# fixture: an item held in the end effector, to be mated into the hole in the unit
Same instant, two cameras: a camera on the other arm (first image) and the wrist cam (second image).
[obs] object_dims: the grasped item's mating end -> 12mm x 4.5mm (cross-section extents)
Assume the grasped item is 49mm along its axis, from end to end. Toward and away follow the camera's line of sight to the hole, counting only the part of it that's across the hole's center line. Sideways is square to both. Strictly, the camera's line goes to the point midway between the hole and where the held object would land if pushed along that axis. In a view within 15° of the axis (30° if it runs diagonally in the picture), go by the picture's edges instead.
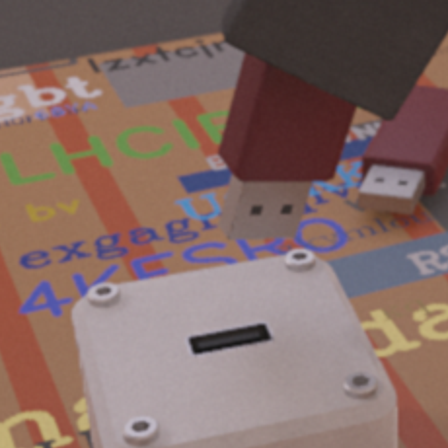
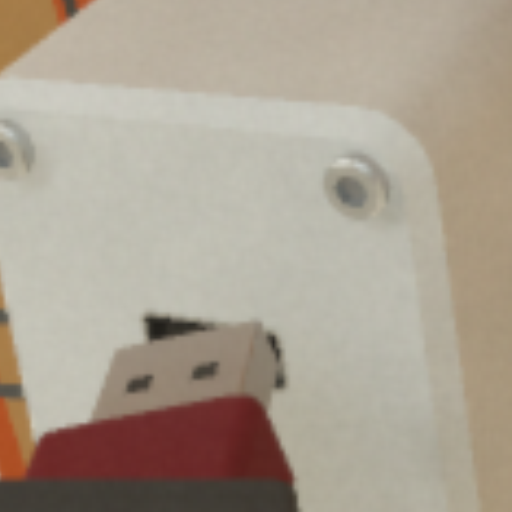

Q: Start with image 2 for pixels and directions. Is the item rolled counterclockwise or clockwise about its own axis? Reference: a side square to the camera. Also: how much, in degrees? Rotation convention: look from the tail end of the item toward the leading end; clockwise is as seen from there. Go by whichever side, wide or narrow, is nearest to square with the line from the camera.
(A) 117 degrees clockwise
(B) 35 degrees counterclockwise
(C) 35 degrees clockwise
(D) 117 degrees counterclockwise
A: B
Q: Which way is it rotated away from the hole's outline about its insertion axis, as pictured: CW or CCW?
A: CCW
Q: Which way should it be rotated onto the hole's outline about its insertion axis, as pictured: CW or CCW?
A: CW
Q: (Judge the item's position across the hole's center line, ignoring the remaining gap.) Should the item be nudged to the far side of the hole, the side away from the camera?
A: Yes
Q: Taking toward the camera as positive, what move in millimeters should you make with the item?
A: -11.2 mm
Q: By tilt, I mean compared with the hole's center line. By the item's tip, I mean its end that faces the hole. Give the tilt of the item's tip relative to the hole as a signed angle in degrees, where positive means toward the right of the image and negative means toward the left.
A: -15°
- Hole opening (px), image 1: (229, 339)
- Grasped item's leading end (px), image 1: (256, 232)
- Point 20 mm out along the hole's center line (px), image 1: (220, 231)
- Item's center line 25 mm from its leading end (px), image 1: (297, 94)
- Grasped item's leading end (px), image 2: (197, 356)
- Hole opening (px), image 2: (213, 351)
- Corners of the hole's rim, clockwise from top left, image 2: (144, 314), (276, 334), (285, 388), (154, 367)
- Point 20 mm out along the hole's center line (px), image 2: (92, 487)
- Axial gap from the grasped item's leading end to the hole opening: 13.4 mm
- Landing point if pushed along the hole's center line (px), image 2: (275, 269)
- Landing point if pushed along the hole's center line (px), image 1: (261, 301)
